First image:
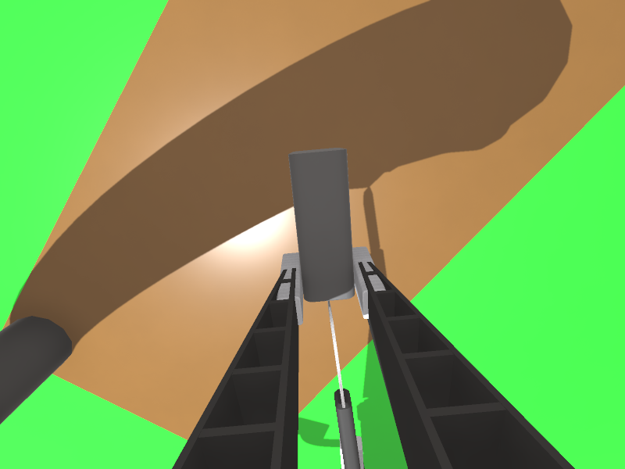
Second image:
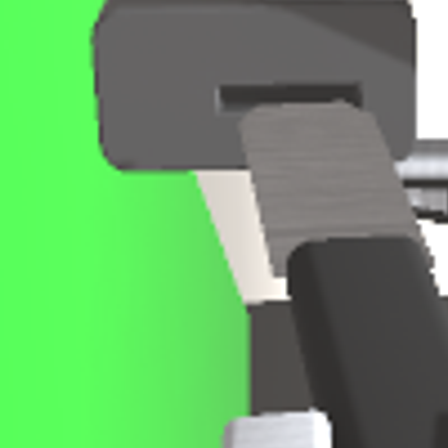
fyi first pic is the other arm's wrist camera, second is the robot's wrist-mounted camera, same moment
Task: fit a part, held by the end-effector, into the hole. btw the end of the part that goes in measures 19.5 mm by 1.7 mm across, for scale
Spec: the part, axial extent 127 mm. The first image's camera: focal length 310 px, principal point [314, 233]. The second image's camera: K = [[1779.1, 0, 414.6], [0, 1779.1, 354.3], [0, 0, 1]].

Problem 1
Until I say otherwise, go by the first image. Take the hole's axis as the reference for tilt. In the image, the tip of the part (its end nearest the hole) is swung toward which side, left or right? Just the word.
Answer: left
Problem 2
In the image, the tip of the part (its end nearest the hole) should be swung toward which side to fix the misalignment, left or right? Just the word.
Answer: right
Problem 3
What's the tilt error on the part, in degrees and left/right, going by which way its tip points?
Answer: 3° left
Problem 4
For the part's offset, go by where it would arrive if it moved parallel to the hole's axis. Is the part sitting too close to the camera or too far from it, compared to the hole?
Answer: Too close
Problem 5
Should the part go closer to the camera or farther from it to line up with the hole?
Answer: Farther
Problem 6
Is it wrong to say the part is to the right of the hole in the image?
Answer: Yes
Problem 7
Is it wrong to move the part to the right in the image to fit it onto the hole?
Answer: No
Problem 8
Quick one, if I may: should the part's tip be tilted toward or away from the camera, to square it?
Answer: Toward
